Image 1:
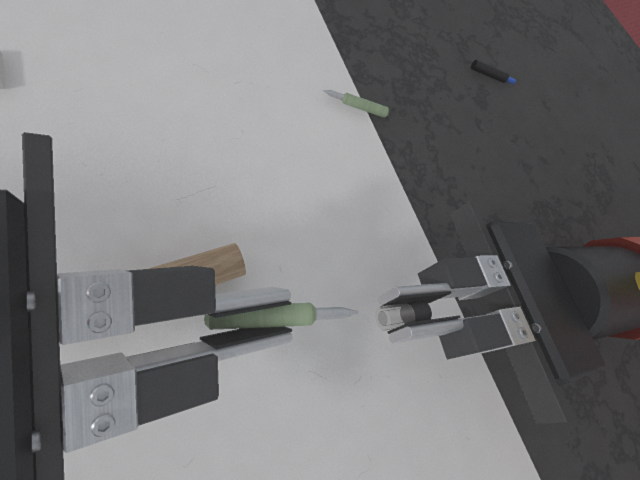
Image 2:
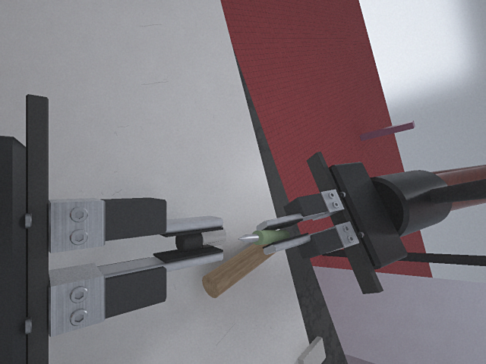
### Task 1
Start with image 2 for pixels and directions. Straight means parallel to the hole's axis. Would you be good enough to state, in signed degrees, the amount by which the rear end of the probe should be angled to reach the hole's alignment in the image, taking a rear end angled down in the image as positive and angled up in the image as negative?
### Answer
-5°

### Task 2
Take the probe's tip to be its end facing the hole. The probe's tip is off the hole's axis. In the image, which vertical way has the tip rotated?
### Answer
Up

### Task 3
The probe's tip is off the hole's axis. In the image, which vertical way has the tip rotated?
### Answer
Up

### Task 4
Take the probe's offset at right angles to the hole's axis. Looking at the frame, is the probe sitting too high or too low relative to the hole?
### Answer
Too low

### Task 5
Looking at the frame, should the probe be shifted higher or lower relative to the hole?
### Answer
Higher

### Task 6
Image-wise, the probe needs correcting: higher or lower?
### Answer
Higher

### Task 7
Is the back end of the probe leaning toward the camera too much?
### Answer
No

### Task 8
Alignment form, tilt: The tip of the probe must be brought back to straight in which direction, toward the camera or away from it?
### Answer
The tip must be brought back 19° away from the camera.
